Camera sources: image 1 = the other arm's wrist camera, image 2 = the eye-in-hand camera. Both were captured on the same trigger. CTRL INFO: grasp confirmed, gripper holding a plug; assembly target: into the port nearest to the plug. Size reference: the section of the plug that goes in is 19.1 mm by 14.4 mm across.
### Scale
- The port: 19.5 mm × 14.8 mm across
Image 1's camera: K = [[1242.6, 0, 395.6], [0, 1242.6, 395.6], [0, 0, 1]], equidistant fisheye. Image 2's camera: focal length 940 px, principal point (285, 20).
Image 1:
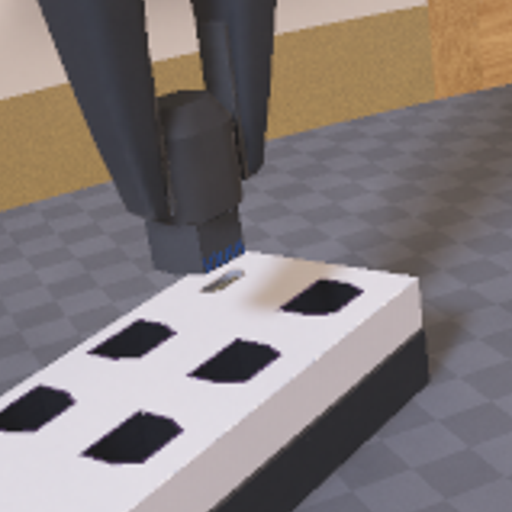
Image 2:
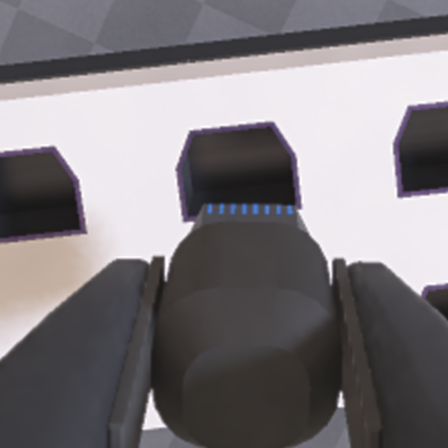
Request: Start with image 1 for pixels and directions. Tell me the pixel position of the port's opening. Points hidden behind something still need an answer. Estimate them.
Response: (237, 362)
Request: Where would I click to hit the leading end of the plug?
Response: (204, 259)
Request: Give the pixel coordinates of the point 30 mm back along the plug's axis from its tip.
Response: (183, 138)
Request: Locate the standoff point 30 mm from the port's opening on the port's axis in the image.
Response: (219, 248)
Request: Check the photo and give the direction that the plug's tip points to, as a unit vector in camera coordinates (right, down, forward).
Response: [0.09, 0.86, 0.49]
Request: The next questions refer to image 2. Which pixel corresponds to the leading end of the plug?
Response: (249, 251)
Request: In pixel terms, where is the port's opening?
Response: (237, 171)
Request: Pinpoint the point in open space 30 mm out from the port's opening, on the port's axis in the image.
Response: (231, 237)
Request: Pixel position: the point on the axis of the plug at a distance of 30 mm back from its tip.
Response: (247, 355)
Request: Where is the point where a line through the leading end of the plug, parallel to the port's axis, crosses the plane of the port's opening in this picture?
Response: (251, 187)
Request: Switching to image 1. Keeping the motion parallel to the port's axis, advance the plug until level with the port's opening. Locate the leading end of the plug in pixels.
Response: (221, 364)
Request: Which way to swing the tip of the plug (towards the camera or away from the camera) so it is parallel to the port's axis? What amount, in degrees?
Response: 0°
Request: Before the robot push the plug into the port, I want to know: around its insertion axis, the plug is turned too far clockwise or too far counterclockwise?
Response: Too far clockwise
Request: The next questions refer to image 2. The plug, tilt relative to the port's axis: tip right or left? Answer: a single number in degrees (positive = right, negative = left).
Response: 0
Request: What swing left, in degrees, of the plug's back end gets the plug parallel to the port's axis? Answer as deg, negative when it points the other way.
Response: 0
